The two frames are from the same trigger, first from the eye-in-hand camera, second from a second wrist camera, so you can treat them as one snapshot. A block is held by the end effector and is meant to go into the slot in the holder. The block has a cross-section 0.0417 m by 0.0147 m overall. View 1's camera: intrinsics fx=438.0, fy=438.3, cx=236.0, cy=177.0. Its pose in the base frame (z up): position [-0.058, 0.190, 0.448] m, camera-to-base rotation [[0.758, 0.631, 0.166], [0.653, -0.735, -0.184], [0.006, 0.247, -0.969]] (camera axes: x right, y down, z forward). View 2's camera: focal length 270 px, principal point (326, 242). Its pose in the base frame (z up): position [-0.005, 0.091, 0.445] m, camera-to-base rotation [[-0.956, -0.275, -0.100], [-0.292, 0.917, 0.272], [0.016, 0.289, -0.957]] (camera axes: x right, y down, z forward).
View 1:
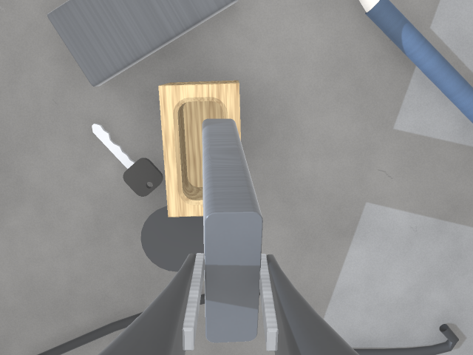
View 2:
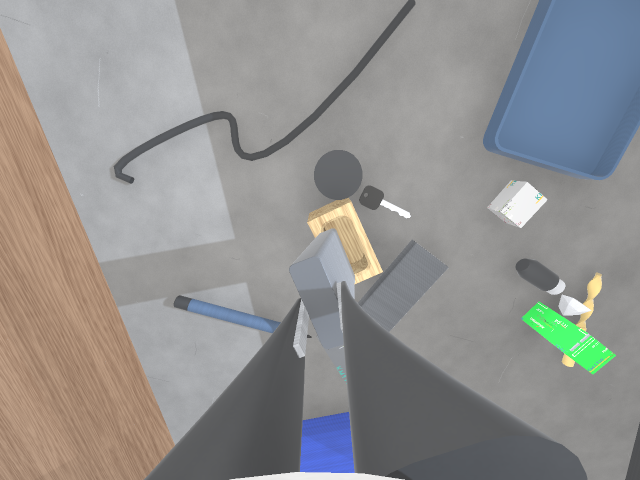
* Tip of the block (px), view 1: (218, 163)
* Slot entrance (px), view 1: (202, 152)
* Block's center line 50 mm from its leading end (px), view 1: (224, 215)
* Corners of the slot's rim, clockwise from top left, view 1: (176, 102), (223, 100), (226, 200), (182, 201)
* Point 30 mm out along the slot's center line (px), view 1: (197, 166)
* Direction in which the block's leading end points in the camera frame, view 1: [-0.08, -0.39, 0.92]
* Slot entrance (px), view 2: (346, 248)
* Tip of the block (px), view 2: (336, 256)
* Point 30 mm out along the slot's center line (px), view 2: (350, 261)
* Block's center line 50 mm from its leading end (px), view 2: (330, 276)
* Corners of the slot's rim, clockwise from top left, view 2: (320, 227), (346, 215), (370, 268), (346, 278)
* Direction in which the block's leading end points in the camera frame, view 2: [0.11, -0.18, 0.98]
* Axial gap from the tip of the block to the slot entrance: 15 mm
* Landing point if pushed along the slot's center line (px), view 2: (335, 250)
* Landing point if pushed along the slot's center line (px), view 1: (219, 156)

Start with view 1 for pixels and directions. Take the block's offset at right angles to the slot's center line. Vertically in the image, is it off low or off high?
Low

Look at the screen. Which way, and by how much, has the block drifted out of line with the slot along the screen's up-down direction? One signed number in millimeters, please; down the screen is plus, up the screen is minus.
+2 mm

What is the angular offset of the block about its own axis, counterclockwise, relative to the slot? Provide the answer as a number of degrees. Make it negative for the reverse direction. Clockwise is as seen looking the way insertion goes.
-3

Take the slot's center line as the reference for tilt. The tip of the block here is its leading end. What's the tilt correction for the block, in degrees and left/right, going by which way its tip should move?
4° right

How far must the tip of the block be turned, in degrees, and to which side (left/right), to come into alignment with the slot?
4 degrees, right

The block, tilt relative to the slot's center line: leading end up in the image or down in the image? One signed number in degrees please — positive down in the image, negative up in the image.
-9

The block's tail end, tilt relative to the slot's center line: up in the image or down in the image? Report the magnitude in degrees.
Down, 9 deg

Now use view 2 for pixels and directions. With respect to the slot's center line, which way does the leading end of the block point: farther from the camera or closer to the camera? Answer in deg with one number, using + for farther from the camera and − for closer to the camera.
8

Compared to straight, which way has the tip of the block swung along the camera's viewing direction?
Away from the camera
